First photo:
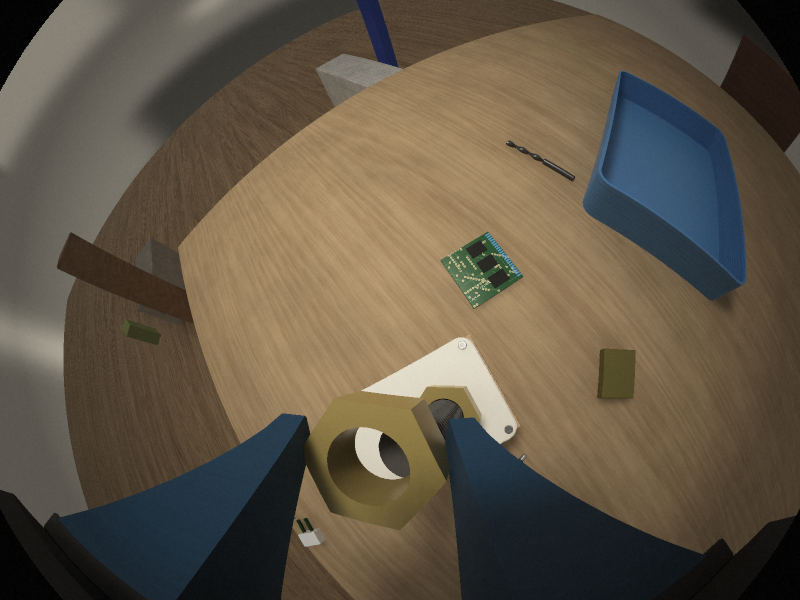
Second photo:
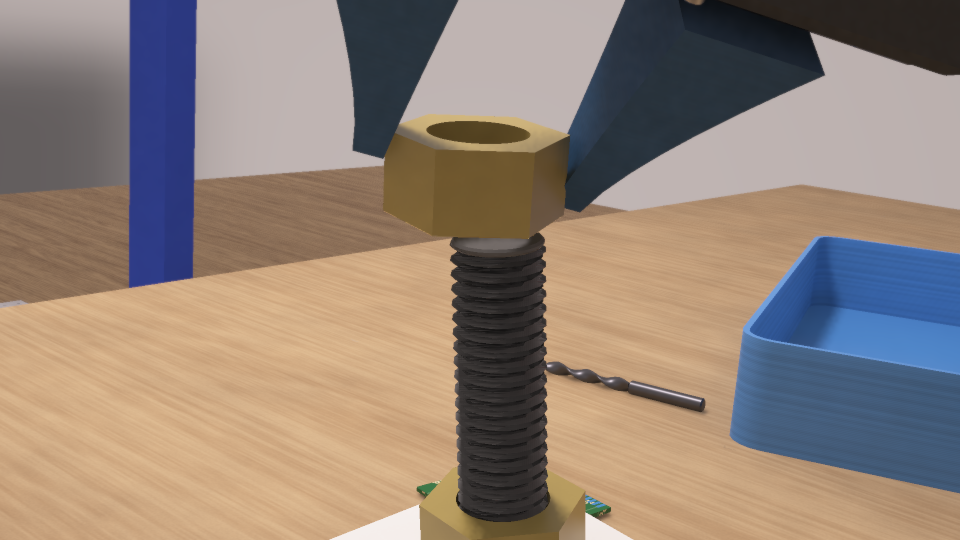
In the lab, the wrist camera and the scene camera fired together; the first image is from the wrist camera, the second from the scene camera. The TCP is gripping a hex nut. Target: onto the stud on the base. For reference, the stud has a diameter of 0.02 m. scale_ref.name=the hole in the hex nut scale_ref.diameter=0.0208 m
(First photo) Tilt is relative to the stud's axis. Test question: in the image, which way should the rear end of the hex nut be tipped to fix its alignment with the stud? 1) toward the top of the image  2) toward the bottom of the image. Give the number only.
1

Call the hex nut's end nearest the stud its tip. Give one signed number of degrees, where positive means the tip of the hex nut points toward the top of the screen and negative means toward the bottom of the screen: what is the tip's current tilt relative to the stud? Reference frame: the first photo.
3

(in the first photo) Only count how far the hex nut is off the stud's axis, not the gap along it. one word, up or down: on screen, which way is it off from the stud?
up

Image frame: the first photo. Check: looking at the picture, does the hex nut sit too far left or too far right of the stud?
Too far left

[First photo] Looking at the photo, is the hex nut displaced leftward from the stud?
Yes

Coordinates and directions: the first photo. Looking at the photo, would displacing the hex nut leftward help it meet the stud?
No

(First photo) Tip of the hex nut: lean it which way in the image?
Right
